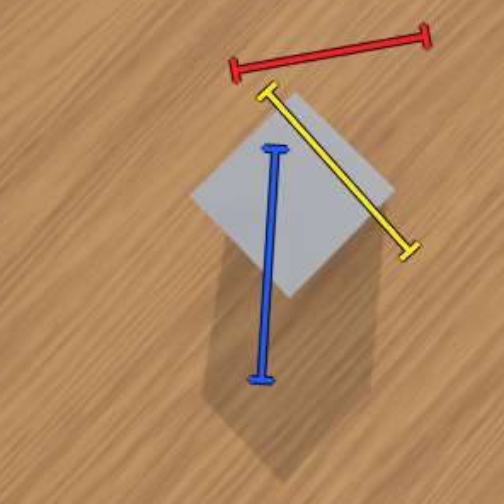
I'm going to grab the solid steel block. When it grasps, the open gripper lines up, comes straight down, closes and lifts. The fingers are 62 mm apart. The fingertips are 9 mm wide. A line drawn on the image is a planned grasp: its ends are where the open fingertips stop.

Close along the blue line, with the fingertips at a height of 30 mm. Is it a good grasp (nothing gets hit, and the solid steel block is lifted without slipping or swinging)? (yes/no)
no
